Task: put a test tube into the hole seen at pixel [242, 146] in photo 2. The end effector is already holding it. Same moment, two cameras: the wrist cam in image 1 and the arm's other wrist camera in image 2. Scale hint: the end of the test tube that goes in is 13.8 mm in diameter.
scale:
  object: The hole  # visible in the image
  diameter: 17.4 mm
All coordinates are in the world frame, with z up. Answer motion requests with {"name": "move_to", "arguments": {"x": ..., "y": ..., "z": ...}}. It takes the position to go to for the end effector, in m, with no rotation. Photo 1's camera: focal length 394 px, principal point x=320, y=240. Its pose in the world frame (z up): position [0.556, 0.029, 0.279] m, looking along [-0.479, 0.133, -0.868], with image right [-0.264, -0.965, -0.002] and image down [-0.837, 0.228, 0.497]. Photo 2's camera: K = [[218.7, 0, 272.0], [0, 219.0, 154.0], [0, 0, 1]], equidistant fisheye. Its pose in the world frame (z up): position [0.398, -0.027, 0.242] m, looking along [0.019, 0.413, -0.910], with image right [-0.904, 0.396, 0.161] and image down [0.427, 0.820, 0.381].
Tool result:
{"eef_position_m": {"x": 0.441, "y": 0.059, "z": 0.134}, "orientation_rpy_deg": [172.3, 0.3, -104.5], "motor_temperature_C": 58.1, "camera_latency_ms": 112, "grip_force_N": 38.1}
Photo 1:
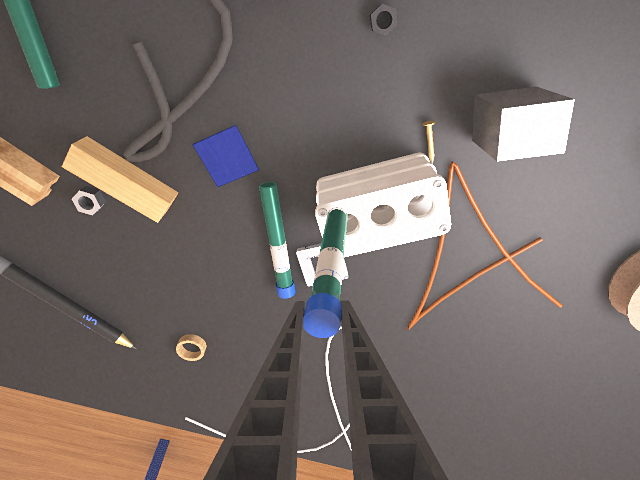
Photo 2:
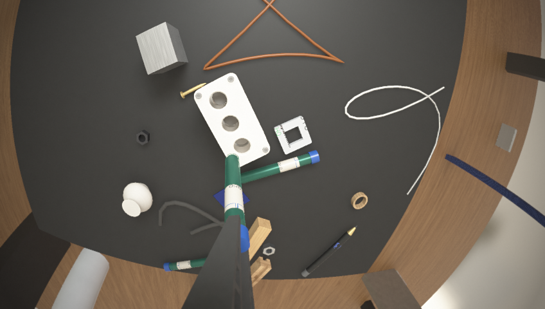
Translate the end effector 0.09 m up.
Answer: {"name": "move_to", "arguments": {"x": 0.441, "y": 0.059, "z": 0.224}}
